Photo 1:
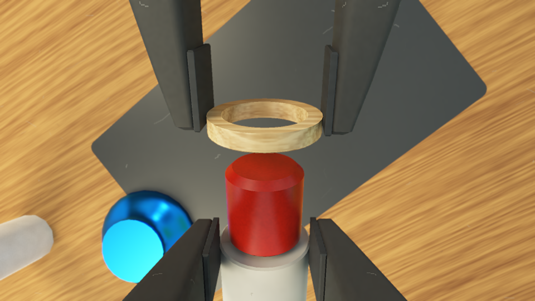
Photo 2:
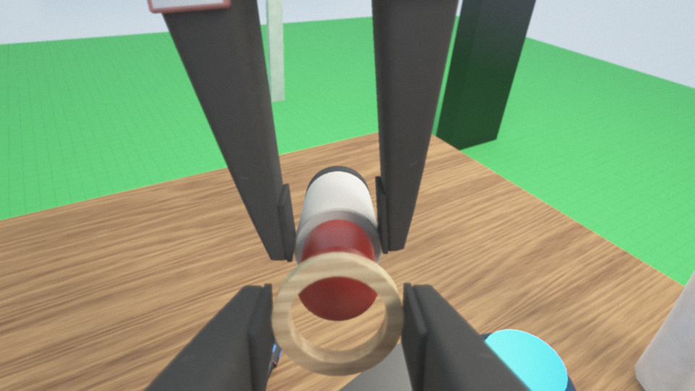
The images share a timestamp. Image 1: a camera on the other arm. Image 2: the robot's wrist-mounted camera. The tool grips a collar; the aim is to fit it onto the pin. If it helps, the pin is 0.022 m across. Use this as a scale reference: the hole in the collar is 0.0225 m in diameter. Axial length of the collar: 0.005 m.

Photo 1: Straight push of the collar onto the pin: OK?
Yes. It's lined up and straight, so push it straight on.
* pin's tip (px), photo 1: (264, 165)
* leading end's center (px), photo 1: (264, 130)
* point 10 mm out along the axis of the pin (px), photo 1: (264, 131)
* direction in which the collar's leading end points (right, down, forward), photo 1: [0.00, 0.92, 0.40]
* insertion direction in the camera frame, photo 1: [0.00, 0.92, 0.40]
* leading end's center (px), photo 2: (337, 309)
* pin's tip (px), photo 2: (337, 288)
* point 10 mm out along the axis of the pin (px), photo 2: (337, 309)
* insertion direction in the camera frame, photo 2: [-0.02, -0.29, 0.96]
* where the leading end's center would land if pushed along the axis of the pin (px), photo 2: (337, 288)
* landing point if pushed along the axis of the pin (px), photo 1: (264, 165)
